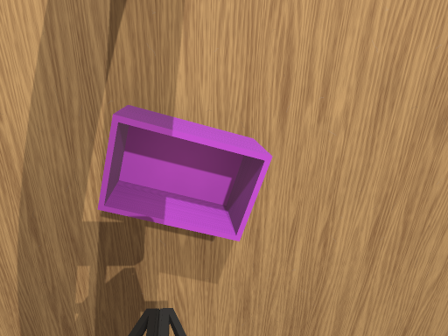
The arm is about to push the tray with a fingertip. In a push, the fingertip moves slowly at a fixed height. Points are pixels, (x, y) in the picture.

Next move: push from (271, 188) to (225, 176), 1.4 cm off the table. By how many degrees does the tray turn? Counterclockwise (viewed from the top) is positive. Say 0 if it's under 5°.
0
